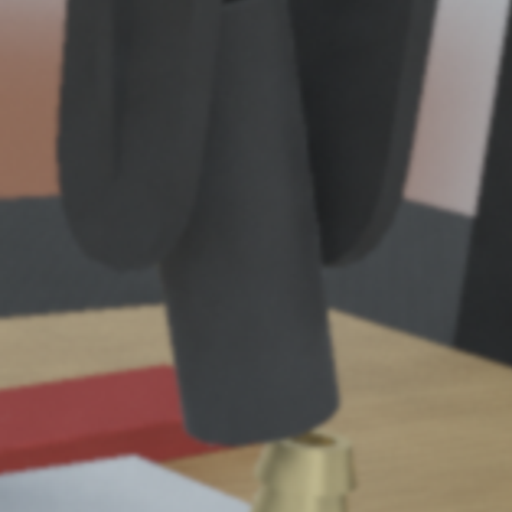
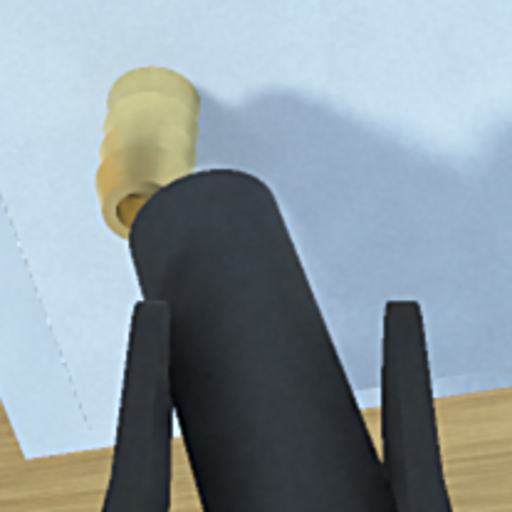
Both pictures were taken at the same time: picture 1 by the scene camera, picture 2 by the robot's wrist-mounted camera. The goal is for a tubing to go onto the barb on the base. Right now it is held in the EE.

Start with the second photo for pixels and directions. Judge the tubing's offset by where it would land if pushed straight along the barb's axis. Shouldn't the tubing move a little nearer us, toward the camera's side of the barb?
No

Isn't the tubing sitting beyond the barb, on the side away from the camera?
No

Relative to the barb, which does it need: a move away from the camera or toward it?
away

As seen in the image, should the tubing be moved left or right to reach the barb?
Left

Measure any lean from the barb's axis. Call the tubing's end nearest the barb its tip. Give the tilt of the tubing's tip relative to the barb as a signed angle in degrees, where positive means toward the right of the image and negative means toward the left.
-16.2°

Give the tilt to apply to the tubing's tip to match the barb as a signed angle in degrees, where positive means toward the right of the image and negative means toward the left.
+16.2°

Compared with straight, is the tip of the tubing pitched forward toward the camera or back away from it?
The tip is pitched forward toward the camera.

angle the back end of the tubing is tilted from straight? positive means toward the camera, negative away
-1.6°
